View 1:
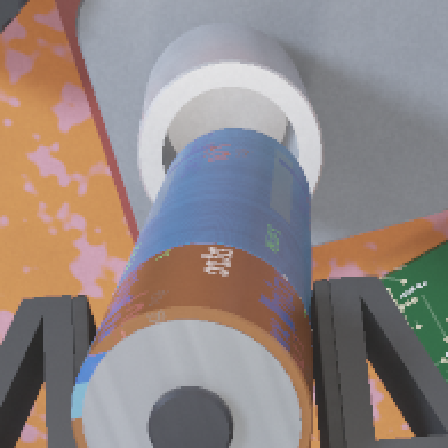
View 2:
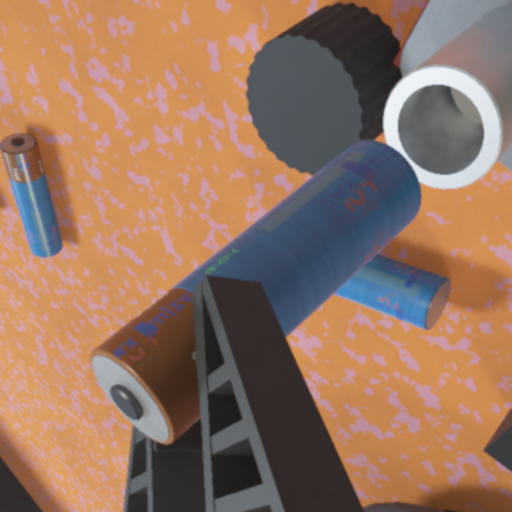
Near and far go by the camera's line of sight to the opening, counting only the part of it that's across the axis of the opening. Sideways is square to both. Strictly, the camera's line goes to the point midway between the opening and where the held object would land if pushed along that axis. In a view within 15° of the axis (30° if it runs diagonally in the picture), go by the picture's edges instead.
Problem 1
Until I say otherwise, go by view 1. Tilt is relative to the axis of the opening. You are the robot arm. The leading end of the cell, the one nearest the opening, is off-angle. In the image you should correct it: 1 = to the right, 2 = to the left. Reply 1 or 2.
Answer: 2
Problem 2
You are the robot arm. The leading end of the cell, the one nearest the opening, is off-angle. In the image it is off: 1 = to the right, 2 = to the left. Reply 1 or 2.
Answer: 1
